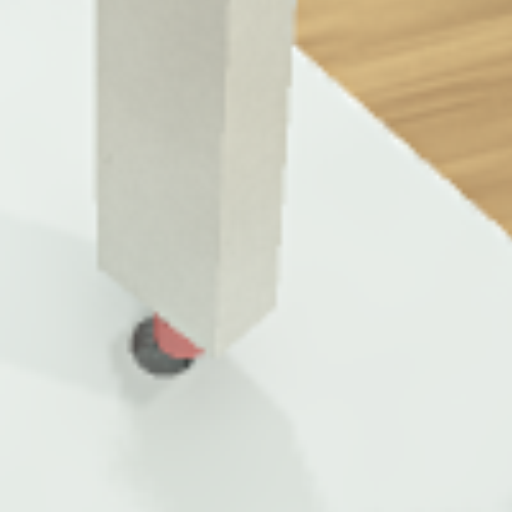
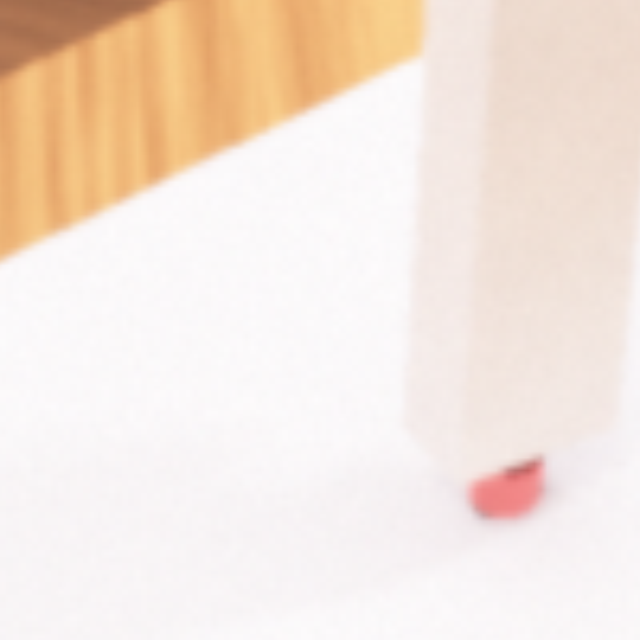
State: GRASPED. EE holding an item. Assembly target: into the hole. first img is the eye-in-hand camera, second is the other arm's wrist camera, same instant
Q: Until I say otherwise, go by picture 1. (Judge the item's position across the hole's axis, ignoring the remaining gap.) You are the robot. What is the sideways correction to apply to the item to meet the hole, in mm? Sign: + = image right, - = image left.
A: -1.3 mm
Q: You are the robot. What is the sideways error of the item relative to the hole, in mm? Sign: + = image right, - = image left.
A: +1.3 mm
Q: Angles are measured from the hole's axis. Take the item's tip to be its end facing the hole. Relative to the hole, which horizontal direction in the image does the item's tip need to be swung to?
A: Left
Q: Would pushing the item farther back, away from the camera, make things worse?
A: Yes
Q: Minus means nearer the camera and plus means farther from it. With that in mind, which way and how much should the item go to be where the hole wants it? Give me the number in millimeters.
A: -0.8 mm
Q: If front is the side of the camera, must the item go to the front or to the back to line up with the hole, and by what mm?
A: To the front, 0.8 mm.
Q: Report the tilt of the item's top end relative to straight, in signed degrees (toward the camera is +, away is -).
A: -11°
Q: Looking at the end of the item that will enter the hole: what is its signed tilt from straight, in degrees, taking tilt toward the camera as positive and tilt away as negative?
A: 11°
